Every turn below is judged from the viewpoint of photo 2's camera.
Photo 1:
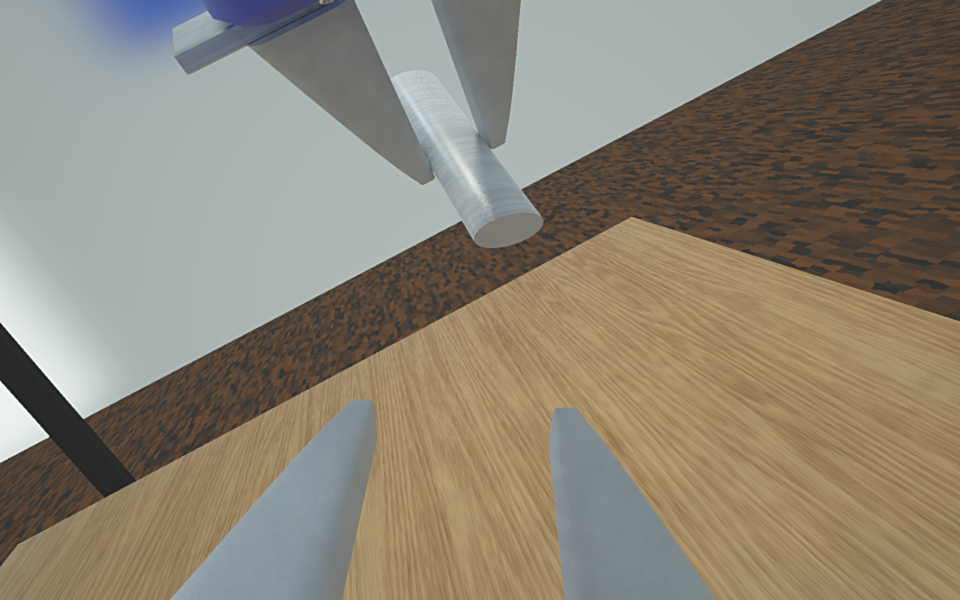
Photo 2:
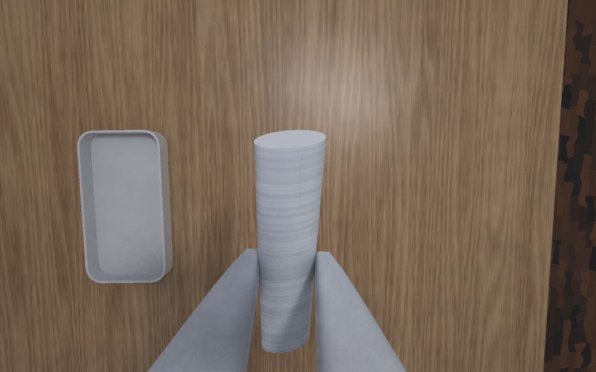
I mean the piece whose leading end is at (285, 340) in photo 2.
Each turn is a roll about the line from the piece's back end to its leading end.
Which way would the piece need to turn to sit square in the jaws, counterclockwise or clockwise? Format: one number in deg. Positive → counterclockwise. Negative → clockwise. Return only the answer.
-18
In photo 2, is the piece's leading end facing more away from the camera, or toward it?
Away
